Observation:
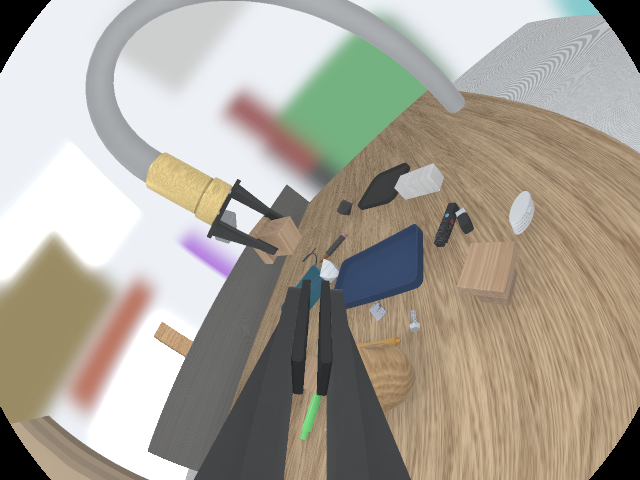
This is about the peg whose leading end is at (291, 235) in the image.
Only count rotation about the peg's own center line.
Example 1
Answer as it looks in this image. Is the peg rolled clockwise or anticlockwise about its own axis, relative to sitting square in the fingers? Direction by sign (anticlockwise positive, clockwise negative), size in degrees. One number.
-16
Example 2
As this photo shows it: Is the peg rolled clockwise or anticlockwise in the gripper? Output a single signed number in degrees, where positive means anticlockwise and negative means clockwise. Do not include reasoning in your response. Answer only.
-16
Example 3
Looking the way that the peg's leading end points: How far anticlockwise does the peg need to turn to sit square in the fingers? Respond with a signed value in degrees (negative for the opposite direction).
-16
